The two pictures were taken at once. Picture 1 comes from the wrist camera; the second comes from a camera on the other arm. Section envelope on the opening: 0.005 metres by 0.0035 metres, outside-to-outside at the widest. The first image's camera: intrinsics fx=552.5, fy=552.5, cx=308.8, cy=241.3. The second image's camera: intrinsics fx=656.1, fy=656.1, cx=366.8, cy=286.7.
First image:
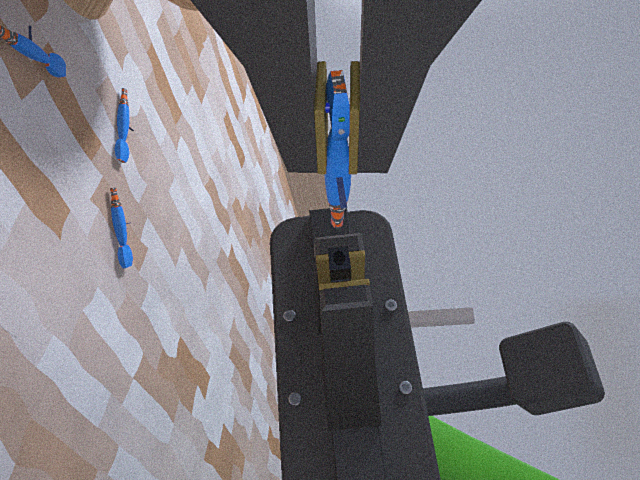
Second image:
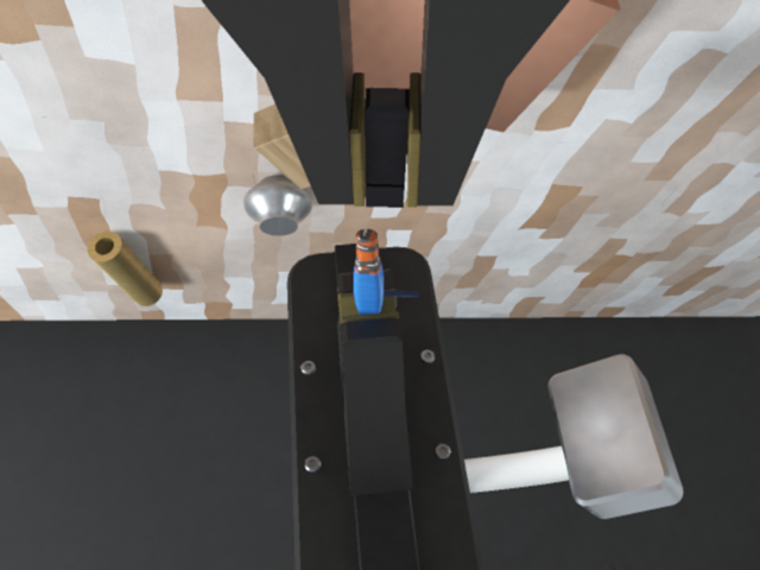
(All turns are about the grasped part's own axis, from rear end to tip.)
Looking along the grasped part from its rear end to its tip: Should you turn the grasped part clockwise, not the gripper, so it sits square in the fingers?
yes
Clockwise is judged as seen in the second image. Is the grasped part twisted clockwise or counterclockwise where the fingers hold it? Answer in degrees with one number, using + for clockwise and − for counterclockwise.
8
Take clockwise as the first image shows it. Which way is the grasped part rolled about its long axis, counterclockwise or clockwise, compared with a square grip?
counterclockwise
